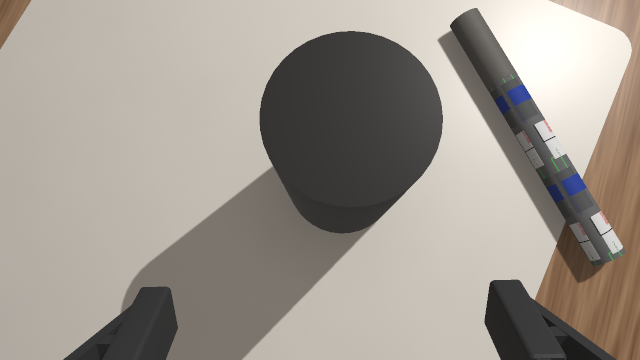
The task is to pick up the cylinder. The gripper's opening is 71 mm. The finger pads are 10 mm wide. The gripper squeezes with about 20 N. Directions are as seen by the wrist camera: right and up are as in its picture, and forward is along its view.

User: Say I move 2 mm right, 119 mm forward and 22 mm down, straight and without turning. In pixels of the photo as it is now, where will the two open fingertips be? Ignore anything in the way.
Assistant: [254, 288] and [404, 285]

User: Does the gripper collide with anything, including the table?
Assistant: No

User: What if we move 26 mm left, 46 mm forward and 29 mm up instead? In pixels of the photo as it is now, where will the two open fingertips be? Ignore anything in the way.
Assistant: [136, 179] and [356, 174]

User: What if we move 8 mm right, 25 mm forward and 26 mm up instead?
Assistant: [230, 190] and [484, 185]

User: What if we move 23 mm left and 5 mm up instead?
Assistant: [74, 283] and [384, 277]

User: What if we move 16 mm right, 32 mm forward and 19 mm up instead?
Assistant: [262, 213] and [504, 208]

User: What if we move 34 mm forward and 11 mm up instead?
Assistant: [208, 242] and [447, 237]

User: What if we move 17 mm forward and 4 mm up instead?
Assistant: [193, 276] and [464, 271]

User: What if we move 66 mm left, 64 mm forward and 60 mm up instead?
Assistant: [43, 95] and [240, 90]
